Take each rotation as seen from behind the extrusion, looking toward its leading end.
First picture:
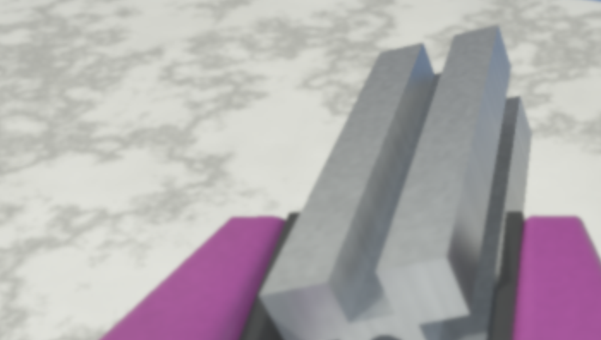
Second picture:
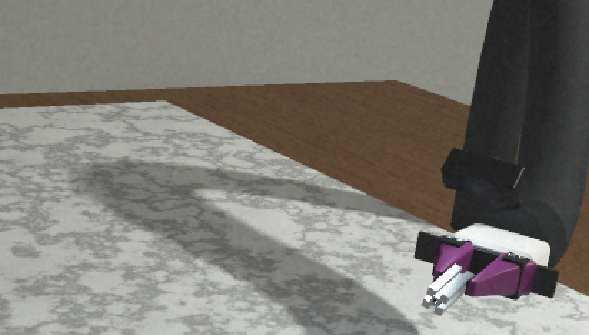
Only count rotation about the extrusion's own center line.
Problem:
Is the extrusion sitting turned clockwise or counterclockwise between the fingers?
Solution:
counterclockwise
